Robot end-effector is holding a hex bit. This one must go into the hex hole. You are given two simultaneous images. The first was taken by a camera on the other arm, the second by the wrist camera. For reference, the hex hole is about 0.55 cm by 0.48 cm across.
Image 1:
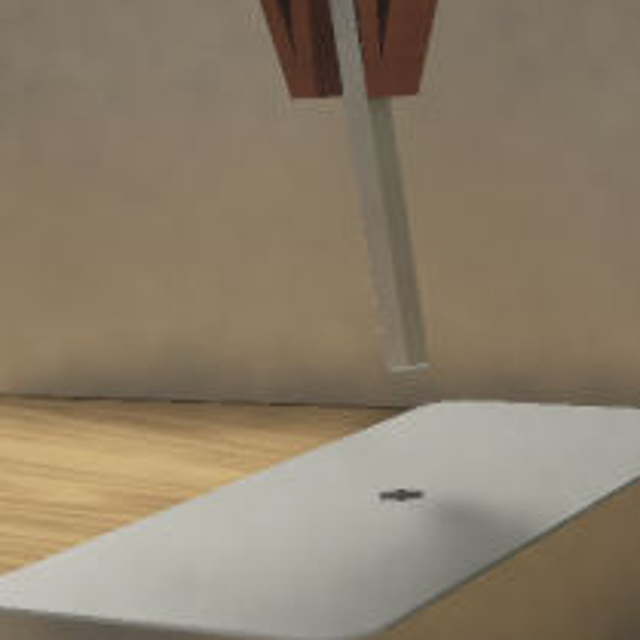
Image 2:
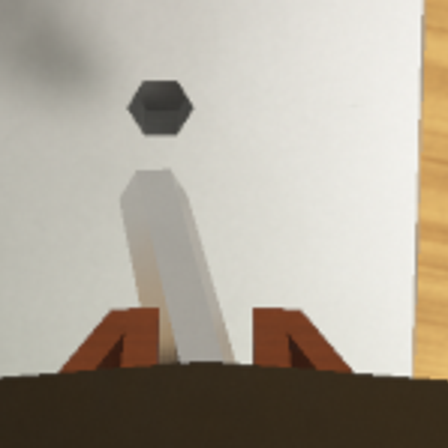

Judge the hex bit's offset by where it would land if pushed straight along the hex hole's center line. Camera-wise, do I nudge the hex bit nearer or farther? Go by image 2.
nearer
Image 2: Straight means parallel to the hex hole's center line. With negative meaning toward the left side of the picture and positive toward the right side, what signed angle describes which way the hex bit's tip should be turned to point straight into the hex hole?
+7.1°
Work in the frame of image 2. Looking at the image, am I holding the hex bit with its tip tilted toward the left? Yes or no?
Yes
